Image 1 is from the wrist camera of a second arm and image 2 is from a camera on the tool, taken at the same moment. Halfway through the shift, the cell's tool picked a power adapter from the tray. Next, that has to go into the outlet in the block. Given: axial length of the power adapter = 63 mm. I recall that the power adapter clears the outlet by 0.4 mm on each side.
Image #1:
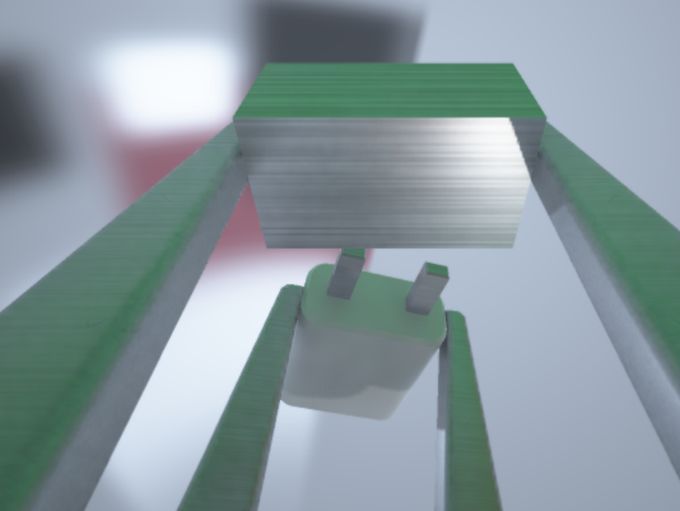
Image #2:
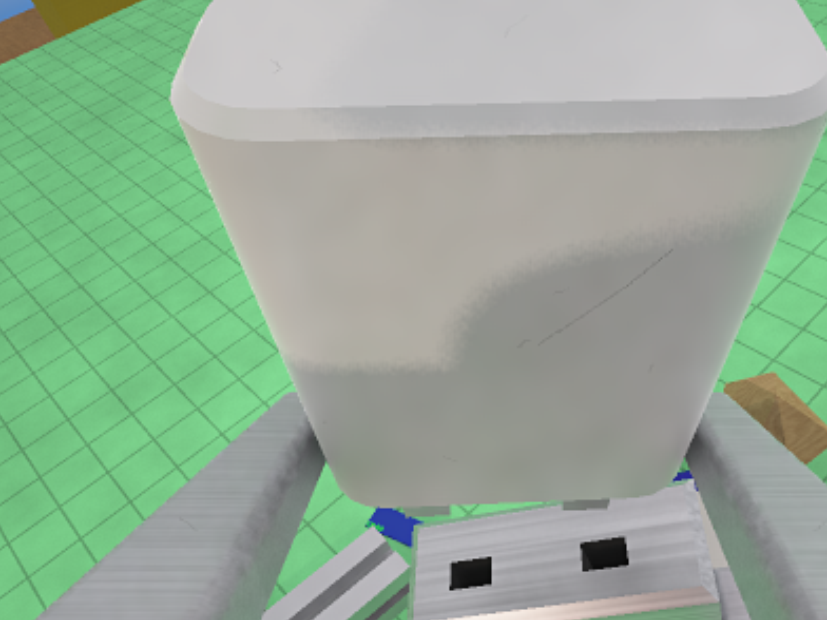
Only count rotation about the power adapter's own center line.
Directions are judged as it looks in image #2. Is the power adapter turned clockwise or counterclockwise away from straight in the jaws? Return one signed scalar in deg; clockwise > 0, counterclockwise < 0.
-2.7
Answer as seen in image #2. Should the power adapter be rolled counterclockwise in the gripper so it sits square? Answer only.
no
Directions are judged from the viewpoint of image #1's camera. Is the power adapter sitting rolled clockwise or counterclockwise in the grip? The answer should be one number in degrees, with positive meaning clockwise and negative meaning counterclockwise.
2.7
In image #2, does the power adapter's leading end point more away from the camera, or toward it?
away
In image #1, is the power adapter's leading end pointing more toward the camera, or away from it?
toward
